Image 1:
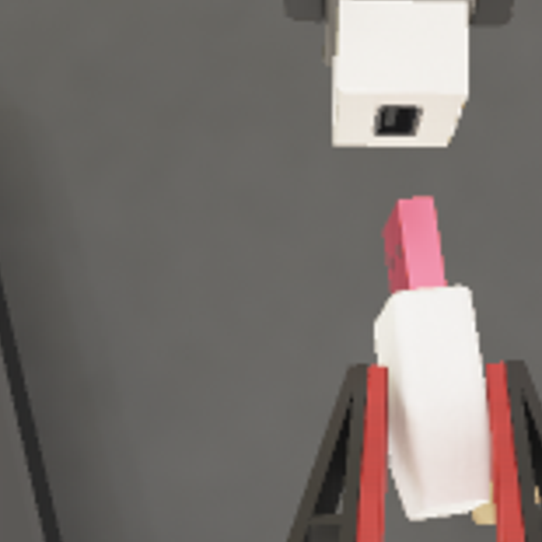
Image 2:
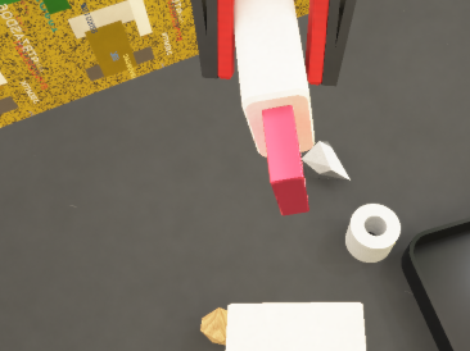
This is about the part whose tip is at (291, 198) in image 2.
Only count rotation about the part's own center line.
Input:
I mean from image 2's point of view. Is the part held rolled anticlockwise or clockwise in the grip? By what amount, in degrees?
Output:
Anticlockwise, 11.5°

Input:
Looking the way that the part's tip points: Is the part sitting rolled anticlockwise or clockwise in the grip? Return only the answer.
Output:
Clockwise

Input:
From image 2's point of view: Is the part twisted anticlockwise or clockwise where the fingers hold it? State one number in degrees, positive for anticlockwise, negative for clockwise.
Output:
+11.5
